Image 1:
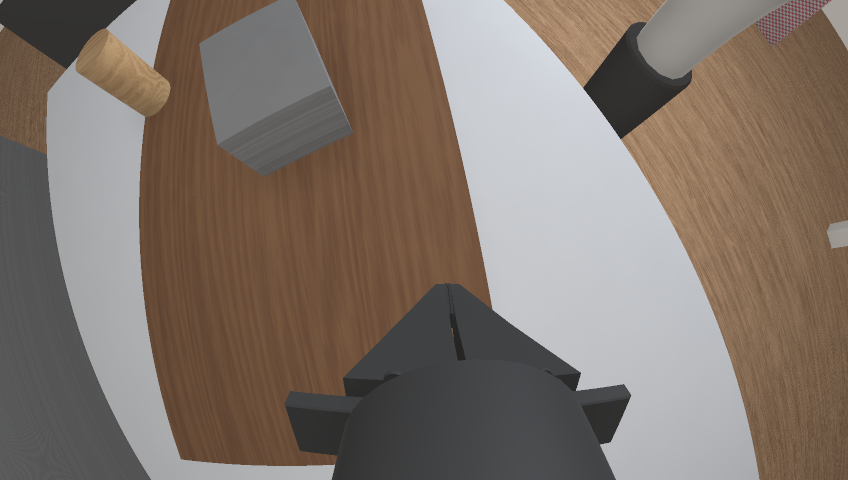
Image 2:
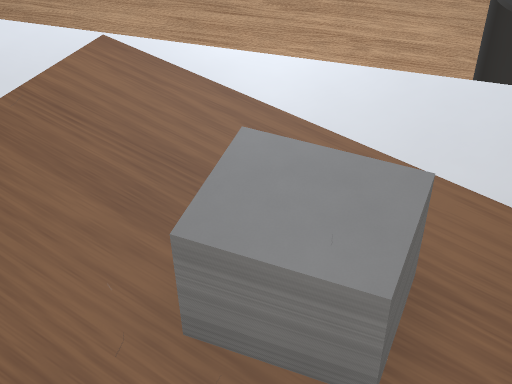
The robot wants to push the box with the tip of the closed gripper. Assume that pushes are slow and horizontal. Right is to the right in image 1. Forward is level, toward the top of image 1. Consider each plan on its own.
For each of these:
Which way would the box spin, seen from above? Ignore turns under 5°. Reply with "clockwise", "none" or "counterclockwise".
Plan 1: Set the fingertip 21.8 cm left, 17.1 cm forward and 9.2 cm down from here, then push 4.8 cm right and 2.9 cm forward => clockwise
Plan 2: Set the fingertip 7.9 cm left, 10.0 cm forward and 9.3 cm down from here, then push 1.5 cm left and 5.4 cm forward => counterclockwise
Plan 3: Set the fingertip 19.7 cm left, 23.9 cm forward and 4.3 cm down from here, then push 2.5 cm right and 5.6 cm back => counterclockwise
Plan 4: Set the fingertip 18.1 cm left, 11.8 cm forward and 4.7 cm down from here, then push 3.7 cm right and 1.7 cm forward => counterclockwise
